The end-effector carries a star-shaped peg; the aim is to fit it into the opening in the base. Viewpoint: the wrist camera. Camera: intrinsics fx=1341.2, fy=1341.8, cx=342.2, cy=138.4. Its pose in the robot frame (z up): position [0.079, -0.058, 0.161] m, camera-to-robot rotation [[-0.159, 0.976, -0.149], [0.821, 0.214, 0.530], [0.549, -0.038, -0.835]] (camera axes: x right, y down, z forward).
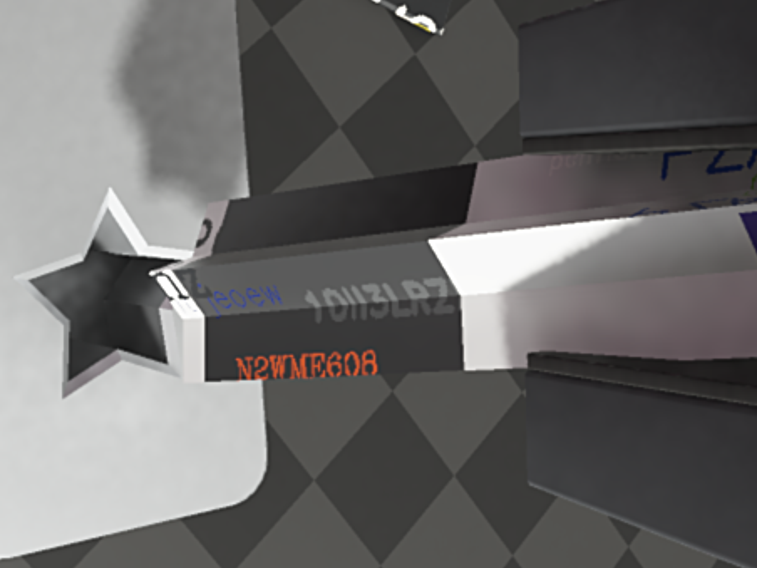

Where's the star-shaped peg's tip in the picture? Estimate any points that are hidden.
[216, 298]

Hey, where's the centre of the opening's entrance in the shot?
[117, 299]

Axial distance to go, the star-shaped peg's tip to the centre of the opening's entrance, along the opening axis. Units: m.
0.0124 m

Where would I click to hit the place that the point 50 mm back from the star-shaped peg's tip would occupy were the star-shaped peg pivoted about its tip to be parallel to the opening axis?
[545, 341]

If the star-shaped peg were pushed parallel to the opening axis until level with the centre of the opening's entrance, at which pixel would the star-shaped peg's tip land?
[163, 291]

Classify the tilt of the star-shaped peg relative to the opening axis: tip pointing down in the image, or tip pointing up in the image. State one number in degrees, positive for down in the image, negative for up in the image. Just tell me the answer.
+10

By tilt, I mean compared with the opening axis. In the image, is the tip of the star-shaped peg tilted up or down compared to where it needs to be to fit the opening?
down

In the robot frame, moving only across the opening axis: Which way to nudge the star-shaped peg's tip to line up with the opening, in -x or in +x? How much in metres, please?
+x, 0.0016 m

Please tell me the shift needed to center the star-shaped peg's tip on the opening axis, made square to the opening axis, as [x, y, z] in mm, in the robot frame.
[1.6, -5.2, 0.0]

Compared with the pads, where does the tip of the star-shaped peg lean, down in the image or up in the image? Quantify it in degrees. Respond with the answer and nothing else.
down, 6°

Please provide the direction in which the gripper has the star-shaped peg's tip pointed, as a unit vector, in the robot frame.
[0.18, -0.32, -0.93]

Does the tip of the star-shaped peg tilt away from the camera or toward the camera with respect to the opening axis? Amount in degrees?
toward, 19°

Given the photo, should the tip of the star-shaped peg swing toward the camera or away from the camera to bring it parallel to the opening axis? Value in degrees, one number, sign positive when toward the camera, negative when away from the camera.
-19

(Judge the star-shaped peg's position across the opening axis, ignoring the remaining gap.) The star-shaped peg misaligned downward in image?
No

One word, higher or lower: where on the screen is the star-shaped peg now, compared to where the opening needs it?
higher

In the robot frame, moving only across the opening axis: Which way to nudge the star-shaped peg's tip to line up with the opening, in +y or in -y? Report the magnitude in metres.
-y, 0.0052 m

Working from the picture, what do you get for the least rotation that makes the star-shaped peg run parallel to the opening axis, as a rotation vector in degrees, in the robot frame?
[19, 10, 0]

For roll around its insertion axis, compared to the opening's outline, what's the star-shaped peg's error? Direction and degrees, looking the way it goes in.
Clockwise 4°

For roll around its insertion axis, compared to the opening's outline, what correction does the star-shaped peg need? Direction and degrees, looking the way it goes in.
Counterclockwise 4°

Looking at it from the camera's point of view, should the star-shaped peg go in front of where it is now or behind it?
front

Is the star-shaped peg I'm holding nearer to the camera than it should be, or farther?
It's farther than it should be.
